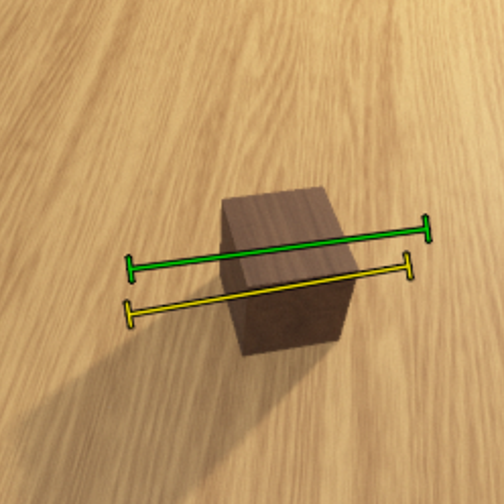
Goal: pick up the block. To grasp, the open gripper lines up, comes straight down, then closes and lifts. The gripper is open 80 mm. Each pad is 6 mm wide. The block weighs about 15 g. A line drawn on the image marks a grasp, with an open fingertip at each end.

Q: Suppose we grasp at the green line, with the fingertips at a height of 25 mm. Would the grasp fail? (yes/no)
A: no
